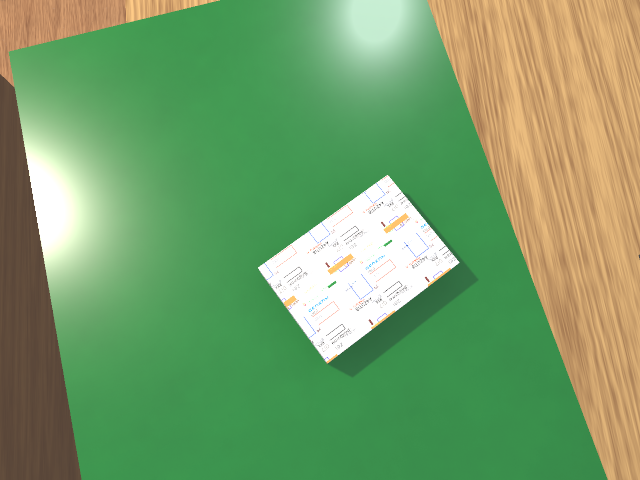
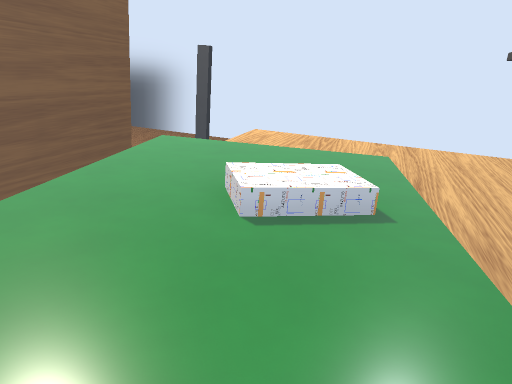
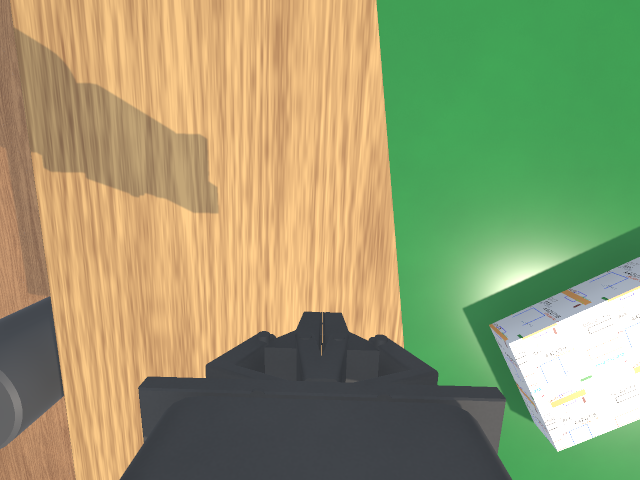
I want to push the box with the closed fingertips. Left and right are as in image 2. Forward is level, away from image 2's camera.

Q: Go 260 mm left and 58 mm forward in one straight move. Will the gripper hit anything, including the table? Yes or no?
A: No
